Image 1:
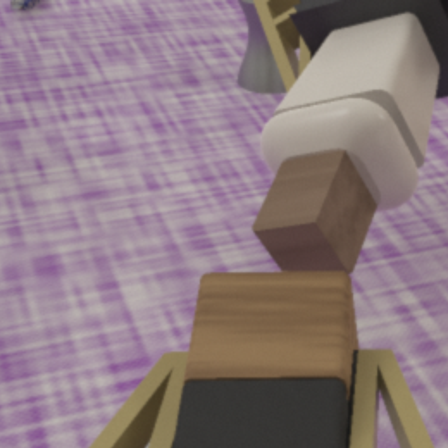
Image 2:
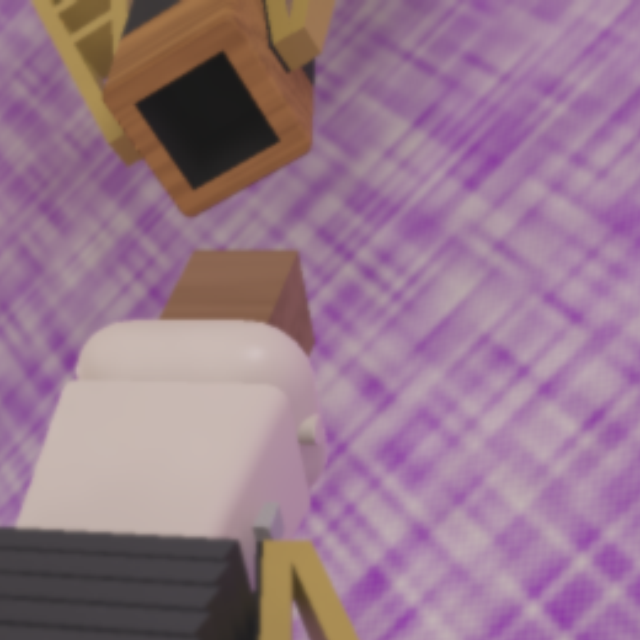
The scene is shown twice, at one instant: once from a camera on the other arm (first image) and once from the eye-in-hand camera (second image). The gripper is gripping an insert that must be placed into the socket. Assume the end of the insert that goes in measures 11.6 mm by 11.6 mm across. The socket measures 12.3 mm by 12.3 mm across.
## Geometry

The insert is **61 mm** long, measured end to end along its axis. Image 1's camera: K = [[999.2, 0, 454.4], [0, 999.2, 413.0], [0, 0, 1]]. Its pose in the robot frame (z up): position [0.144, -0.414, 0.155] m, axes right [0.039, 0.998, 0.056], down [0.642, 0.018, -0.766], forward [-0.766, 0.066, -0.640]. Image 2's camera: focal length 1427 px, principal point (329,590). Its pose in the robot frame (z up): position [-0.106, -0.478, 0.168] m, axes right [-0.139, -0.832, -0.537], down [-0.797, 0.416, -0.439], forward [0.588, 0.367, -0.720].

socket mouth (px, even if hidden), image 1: (284,318)
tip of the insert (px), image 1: (301,253)
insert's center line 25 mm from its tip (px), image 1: (347,143)
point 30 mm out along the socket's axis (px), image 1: (300,160)
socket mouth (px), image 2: (207,122)
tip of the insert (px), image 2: (256,293)
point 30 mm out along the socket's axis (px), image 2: (186,244)
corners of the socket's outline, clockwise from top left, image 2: (133,104), (223,49), (281,141), (193,191)
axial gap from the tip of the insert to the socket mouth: 22.7 mm
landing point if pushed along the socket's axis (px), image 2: (265,200)
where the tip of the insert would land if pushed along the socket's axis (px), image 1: (290,372)
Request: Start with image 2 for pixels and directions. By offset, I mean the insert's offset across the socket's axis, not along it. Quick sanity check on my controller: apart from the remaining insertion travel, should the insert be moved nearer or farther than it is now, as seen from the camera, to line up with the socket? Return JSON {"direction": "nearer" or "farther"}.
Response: {"direction": "nearer"}
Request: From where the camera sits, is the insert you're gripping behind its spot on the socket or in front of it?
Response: Behind
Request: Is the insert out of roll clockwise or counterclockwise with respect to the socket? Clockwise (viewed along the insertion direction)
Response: clockwise
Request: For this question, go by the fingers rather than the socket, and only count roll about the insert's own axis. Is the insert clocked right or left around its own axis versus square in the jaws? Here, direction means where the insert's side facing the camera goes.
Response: left
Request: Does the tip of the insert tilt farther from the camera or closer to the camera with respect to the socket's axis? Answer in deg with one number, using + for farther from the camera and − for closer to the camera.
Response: -8
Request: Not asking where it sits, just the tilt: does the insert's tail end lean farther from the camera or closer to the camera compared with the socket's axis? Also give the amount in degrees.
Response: 8° farther
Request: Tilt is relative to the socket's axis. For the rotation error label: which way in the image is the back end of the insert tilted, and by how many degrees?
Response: Left, 11°
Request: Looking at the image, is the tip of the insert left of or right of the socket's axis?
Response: right
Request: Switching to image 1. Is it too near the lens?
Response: No
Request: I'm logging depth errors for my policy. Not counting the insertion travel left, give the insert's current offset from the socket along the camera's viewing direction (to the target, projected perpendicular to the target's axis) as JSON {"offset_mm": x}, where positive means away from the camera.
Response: {"offset_mm": 11.4}
